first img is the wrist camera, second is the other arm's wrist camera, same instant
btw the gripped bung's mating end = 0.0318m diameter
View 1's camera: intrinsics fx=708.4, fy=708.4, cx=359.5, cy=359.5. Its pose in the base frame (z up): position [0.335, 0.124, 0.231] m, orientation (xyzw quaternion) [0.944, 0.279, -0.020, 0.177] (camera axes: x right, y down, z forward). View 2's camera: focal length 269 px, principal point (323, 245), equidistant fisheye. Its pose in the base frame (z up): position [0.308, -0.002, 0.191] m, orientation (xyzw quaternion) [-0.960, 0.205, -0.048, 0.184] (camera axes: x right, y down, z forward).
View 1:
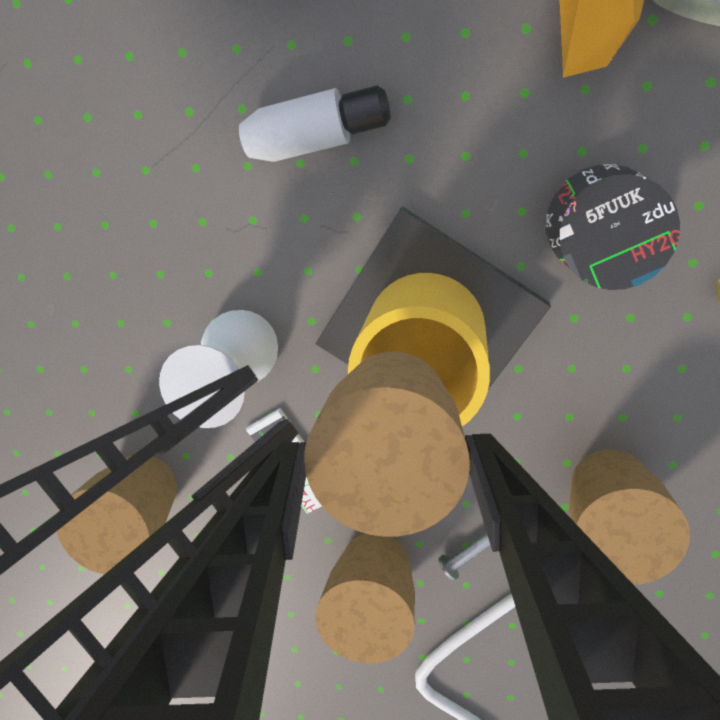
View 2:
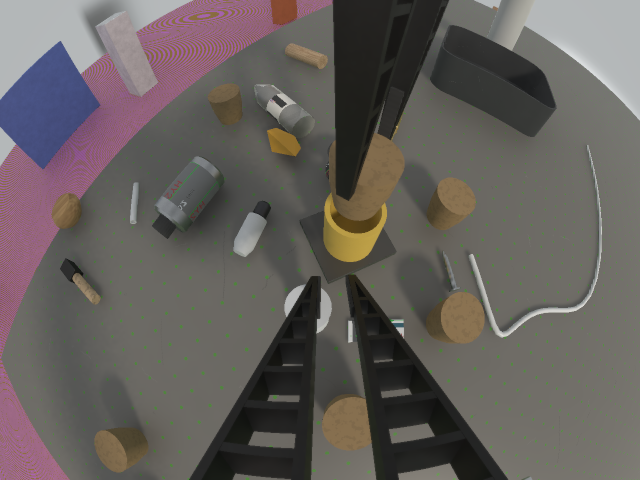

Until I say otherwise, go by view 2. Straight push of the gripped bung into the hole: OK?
Not yet. Swing the gripped bung's rear end 2.6° towards the camera, pivoting on its leading end. Shift the gripped bung 1.2 mm right and 4.9 mm away from the camera. Then slide it straight in.
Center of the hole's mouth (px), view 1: (417, 375)
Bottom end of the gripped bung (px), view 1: (393, 400)
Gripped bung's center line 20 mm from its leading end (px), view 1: (389, 433)
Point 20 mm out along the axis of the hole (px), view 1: (413, 402)
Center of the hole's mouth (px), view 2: (356, 209)
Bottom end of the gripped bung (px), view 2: (356, 200)
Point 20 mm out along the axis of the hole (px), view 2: (360, 191)
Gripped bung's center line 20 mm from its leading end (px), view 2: (362, 177)
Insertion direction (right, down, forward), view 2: [-0.02, 0.37, 0.93]
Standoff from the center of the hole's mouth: 17.8 mm
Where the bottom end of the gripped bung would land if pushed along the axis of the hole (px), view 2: (352, 215)
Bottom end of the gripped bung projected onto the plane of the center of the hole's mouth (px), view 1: (399, 375)
